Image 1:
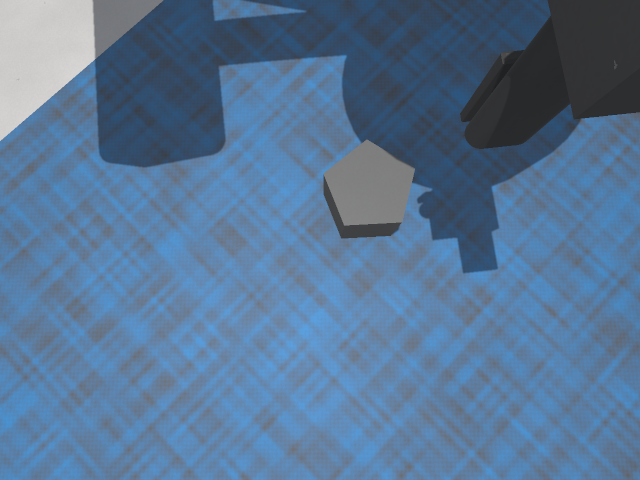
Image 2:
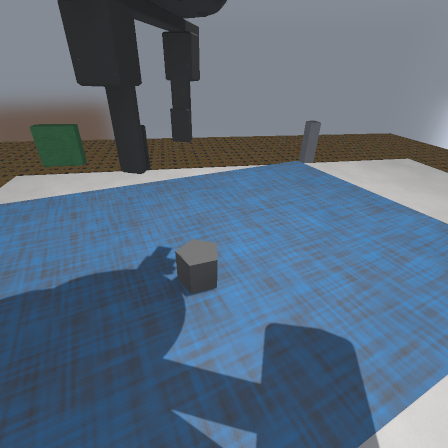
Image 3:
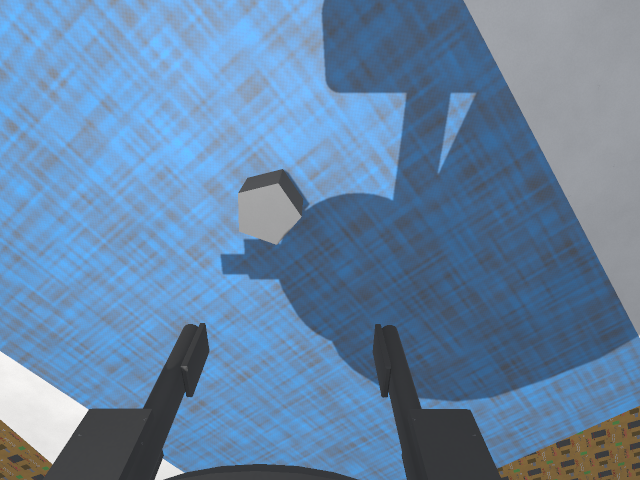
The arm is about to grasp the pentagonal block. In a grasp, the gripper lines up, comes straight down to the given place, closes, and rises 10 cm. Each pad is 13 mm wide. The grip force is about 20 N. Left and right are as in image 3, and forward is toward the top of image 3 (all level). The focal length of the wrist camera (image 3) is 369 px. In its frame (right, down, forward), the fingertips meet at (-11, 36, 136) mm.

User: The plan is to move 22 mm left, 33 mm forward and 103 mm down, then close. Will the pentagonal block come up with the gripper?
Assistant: No
